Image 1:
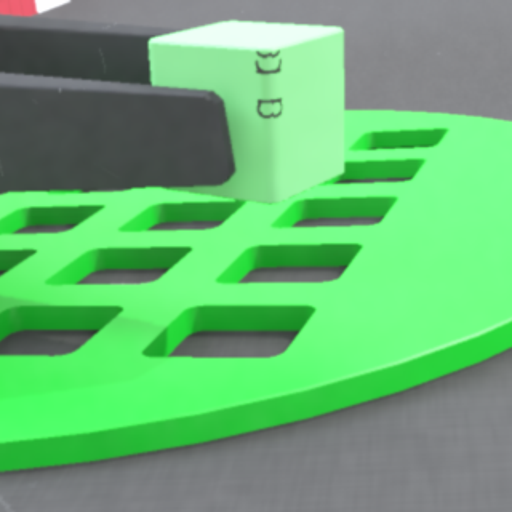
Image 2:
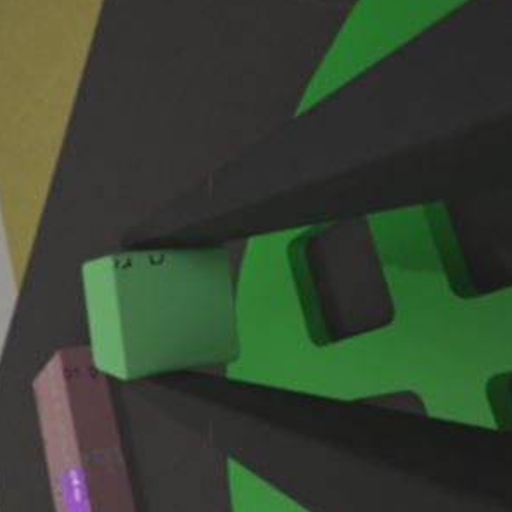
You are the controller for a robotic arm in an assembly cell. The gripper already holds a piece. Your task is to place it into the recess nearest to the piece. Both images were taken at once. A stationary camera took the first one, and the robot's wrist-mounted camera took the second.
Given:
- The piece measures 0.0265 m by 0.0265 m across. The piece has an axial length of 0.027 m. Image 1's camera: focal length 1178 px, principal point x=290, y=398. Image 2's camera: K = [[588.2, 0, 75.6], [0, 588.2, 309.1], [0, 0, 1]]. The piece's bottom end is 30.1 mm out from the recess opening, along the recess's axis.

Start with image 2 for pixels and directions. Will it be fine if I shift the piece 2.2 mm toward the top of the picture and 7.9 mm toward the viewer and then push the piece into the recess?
No. Tilt the piece's back end 5° toward the viewer, pivoting on its leading end. Turn it 15° anticlockwise, as seen from its back end. Then make that move, and push it straight in.
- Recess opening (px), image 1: x=231, y=330
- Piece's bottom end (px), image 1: x=253, y=180
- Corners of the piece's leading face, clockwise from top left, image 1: x=157, y=188, x=234, y=158, x=345, y=172, x=274, y=205
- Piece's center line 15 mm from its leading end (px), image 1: x=250, y=99
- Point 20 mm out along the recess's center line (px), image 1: x=218, y=233
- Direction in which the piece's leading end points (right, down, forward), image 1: [0.02, 0.91, 0.42]
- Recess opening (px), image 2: x=334, y=278
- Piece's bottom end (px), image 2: x=208, y=302
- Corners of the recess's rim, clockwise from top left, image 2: x=283, y=244, x=359, y=195, x=399, y=322, x=312, y=350
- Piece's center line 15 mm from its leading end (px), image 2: x=149, y=310
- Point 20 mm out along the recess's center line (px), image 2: x=263, y=286
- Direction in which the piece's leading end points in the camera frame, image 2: [0.97, -0.13, 0.21]
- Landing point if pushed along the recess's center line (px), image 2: x=313, y=289
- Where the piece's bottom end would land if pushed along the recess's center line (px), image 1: x=270, y=329
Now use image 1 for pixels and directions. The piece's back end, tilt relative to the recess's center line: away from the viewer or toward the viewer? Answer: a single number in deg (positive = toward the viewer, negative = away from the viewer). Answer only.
2
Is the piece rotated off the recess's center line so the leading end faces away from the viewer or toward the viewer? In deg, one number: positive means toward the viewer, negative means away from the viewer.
-2
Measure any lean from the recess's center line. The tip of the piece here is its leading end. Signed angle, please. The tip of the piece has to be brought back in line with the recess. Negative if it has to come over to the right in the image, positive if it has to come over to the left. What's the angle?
-4°
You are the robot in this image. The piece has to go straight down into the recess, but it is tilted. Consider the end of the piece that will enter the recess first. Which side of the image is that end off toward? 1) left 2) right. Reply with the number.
1
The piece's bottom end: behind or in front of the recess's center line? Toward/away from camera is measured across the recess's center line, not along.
In front
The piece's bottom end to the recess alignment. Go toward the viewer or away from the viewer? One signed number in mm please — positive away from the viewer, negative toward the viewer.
2.5
